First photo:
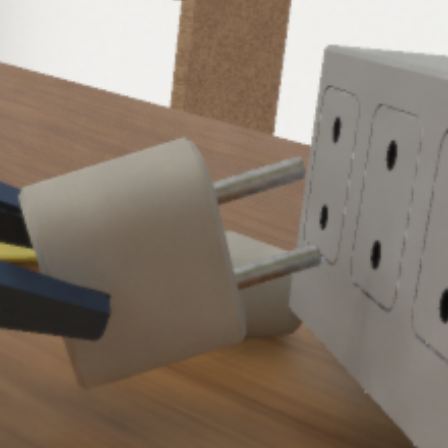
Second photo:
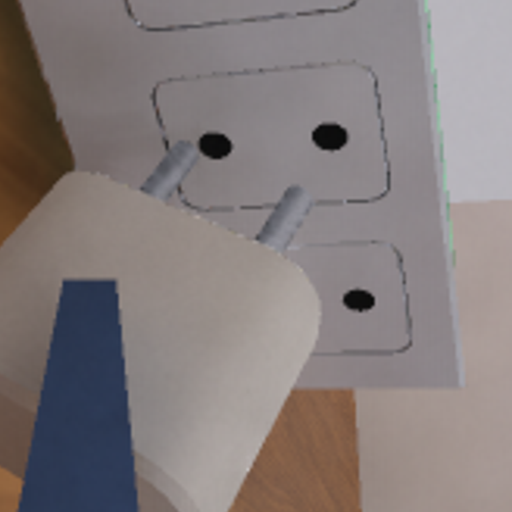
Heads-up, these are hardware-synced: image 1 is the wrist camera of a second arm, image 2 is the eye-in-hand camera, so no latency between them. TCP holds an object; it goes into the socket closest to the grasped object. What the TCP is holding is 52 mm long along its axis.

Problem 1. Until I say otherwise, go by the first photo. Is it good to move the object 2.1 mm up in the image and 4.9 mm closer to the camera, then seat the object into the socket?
Not yet. Tilt the object's back end 22° up in the image and 4° closer to the camera, pivoting on its tip. Roll it 14° counterclockwise, as seen from its back end. Then make that move, and guide it straight in.
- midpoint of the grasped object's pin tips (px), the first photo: (310, 211)
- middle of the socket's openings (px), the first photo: (383, 205)
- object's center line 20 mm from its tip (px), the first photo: (211, 242)
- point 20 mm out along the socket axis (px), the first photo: (280, 197)
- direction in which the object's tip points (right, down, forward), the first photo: [0.95, -0.30, 0.01]
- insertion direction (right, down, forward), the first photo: [0.99, 0.06, 0.12]
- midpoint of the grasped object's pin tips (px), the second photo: (243, 171)
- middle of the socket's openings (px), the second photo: (271, 141)
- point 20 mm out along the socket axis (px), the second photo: (263, 227)
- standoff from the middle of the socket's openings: 12.5 mm
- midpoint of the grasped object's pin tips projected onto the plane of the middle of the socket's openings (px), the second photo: (249, 121)
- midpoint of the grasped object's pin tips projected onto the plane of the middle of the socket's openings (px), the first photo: (374, 216)

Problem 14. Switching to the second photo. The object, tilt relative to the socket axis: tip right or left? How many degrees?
21° right

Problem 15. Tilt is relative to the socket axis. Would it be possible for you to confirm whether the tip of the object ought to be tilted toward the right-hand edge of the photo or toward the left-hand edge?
It ought to be tilted toward the left-hand edge.
